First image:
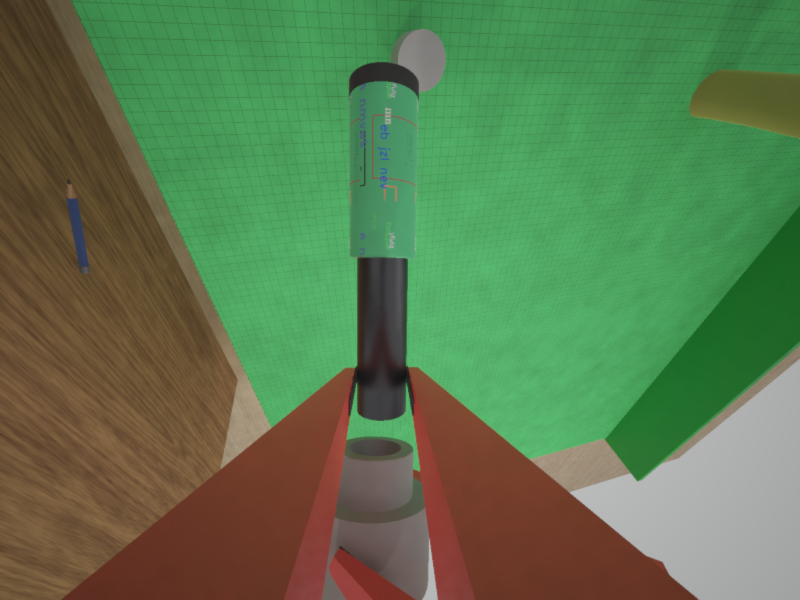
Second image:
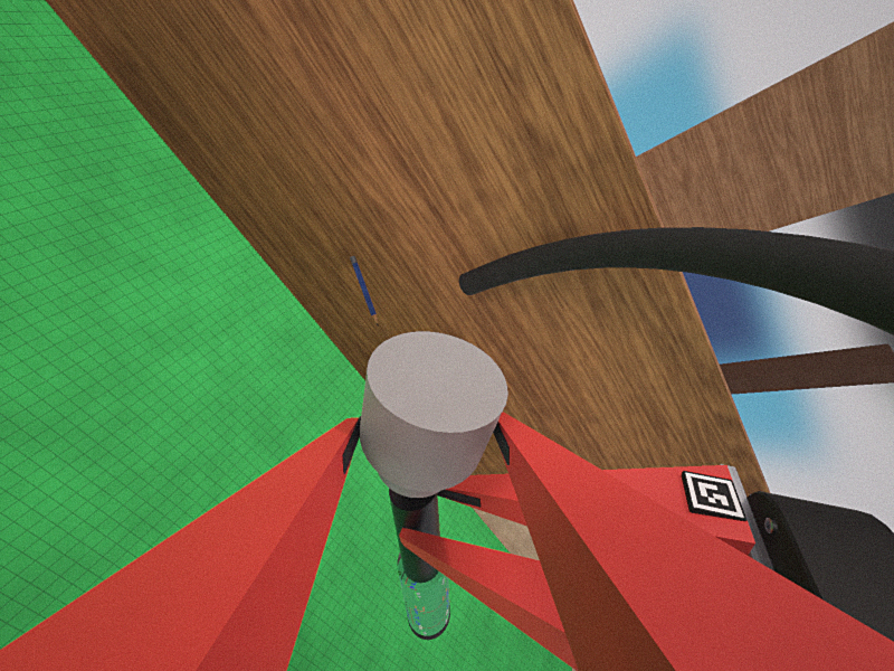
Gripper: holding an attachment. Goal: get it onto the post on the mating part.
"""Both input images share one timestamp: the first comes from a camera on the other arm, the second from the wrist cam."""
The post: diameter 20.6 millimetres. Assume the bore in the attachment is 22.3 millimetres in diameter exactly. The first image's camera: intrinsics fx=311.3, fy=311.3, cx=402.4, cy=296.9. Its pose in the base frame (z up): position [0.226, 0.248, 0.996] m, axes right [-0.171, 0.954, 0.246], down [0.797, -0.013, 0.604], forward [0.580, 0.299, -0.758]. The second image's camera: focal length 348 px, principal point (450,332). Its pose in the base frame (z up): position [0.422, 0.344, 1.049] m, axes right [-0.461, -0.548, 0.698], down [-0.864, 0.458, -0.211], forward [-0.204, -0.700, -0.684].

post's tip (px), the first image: (381,409)
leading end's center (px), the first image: (375,446)
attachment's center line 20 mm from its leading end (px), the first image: (372,498)
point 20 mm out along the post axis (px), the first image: (381,454)
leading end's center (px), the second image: (415,459)
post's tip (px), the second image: (413,487)
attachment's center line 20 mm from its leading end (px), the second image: (424,428)
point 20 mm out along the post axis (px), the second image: (409,457)
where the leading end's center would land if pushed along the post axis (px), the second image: (418,483)
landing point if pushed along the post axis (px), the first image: (375,410)

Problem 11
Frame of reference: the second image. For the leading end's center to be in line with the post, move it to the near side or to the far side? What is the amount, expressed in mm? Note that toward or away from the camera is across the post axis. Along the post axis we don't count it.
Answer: 1.6 mm to the near side

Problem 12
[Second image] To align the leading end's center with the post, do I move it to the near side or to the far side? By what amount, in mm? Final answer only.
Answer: 1.6 mm to the near side

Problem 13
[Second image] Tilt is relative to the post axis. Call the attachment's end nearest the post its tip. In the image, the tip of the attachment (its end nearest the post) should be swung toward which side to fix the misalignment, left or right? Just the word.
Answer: right

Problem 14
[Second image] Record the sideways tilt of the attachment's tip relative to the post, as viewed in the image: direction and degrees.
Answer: Left, 13.4°

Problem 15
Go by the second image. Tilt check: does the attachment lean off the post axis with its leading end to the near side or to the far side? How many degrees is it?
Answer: 5.4° to the far side

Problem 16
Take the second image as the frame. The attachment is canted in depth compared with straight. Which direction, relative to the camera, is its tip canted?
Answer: Away from the camera
